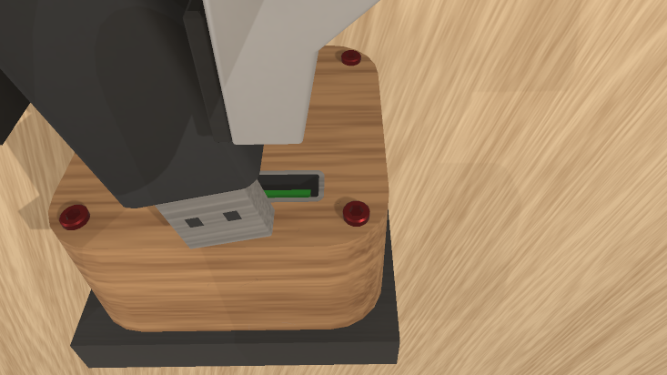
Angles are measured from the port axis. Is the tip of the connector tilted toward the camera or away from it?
toward
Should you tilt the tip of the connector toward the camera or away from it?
away
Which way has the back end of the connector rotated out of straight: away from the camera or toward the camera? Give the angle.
Away from the camera, 4°
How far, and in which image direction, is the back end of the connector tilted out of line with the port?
14° to the left
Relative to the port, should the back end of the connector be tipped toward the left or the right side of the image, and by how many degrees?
Toward the right side, 14 degrees
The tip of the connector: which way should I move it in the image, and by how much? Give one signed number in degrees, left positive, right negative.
14°
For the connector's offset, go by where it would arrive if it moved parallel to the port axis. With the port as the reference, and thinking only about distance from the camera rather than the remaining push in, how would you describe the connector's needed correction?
Further from the camera
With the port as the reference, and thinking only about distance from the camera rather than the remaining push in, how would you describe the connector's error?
Closer to the camera than the target
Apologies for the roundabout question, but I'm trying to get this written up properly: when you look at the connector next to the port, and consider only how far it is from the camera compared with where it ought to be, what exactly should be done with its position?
Move it farther from the camera
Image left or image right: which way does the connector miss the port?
Image left
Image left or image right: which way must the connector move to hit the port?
Image right
